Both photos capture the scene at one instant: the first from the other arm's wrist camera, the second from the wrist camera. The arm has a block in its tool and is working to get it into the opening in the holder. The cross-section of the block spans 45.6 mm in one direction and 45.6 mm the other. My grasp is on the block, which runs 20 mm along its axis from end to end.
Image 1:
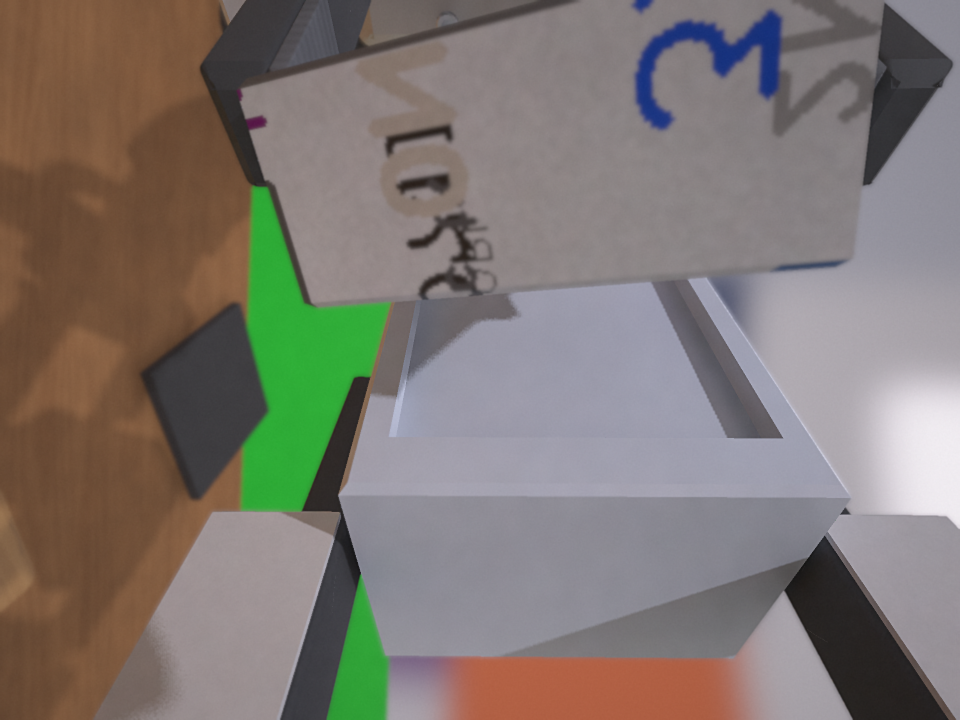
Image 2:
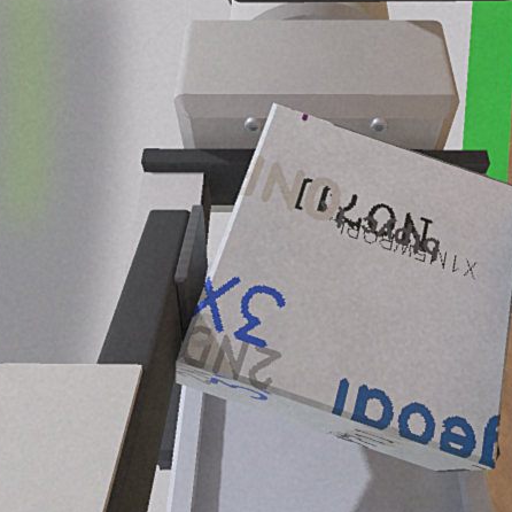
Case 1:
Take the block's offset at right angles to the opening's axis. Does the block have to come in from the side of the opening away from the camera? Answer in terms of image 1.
No
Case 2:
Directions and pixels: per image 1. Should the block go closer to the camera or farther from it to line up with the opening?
Farther
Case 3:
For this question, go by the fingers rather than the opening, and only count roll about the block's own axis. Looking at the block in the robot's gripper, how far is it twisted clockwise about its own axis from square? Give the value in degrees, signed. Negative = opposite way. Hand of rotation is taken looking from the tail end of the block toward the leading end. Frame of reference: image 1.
16.1
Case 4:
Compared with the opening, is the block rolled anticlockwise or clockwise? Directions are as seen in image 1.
clockwise
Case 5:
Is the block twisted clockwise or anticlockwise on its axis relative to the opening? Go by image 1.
clockwise
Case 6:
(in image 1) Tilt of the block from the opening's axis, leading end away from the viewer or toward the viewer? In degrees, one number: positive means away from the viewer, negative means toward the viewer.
-13.8
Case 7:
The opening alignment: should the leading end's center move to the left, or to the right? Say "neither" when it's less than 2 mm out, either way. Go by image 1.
neither
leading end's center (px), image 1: (569, 236)
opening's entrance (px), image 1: (562, 324)
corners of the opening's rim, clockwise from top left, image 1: (425, 254), (672, 254), (783, 438), (388, 436)
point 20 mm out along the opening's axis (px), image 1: (577, 202)
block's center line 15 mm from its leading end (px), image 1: (555, 101)
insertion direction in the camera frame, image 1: [0.00, 0.78, 0.63]
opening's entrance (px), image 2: (325, 391)
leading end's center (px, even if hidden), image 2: (340, 300)
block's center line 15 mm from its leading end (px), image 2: (363, 274)
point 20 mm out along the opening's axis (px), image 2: (331, 341)
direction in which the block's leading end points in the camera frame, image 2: [-0.15, 0.44, 0.89]
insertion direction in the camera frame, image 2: [0.01, 0.67, 0.74]
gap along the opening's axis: 19.1 mm
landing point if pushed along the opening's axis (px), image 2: (333, 350)
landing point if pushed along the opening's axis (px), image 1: (555, 358)
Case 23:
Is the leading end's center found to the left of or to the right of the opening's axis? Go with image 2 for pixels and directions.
right
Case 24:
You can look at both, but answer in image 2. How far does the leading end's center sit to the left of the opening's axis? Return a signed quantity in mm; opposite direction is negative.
-0.6
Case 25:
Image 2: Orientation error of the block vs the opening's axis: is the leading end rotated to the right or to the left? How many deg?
11.7° left
